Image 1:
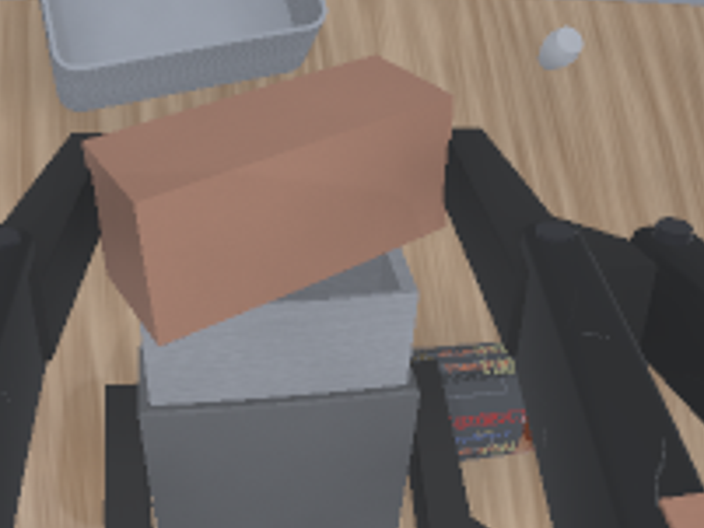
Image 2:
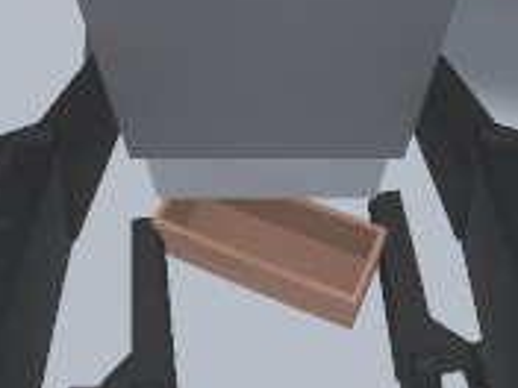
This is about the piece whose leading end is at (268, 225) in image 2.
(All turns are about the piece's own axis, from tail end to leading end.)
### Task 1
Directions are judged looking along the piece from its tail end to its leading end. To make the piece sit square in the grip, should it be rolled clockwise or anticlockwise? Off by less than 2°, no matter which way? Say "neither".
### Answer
Clockwise
